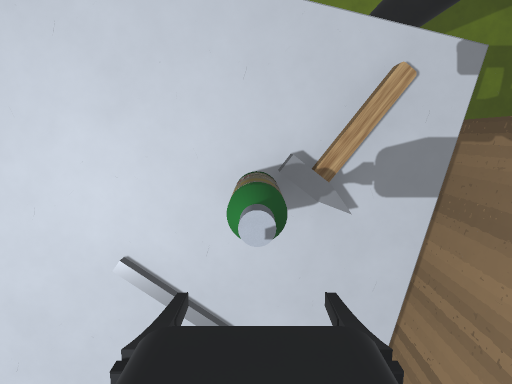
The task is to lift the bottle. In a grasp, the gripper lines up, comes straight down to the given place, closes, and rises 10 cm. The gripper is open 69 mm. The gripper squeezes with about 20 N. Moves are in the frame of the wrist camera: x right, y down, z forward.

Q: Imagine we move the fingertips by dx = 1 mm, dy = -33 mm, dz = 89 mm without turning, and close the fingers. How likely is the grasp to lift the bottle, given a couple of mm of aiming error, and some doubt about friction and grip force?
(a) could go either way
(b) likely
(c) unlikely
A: b
